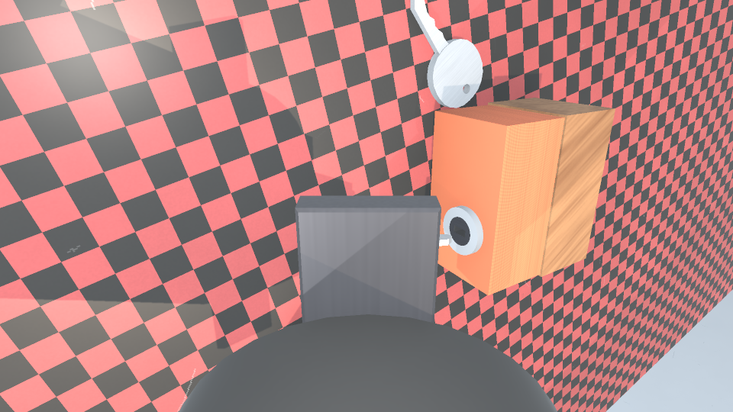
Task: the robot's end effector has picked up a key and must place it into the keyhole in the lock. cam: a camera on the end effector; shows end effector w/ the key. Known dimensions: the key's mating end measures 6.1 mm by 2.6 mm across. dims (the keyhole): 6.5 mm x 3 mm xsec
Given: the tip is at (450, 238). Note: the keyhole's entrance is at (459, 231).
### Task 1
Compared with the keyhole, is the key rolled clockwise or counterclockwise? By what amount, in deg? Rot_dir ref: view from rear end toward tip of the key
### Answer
0°
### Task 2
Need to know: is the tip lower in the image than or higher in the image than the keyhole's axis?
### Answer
lower
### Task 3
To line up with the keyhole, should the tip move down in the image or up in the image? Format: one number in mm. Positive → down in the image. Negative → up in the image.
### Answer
-1.6
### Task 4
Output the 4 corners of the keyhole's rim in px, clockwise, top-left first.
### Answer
(454, 225), (465, 230), (464, 237), (453, 231)
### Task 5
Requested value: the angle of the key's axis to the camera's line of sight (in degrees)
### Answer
52°
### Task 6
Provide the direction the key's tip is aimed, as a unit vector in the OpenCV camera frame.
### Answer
[0.85, -0.19, 0.49]
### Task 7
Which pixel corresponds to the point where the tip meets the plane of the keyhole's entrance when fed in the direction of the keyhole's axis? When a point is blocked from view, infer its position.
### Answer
(460, 235)
